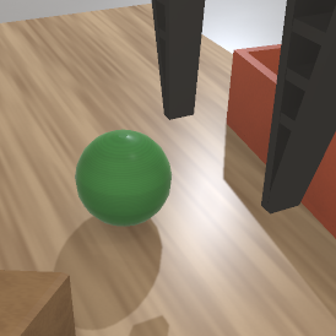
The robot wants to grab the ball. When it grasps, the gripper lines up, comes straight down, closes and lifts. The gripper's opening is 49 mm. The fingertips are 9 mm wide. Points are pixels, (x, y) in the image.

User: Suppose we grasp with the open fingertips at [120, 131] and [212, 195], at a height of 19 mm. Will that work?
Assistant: No.
